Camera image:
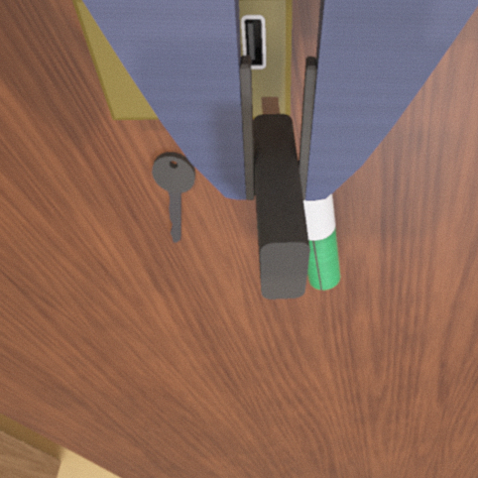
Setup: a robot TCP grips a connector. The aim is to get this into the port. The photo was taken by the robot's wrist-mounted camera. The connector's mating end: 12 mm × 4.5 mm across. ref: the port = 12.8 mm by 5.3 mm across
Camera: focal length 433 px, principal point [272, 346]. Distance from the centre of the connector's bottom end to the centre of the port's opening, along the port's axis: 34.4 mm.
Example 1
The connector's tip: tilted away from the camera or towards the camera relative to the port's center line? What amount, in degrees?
1° towards
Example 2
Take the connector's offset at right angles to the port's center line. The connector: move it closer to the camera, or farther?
Closer
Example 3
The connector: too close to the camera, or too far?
Too far
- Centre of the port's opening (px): [254, 43]
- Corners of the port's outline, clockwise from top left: [243, 18], [261, 18], [263, 65], [246, 66]
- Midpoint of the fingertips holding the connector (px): [275, 195]
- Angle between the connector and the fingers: 92°
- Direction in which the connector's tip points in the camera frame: [-0.06, -0.86, 0.50]
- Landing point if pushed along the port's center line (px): [271, 56]
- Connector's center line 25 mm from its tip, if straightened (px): [267, 177]
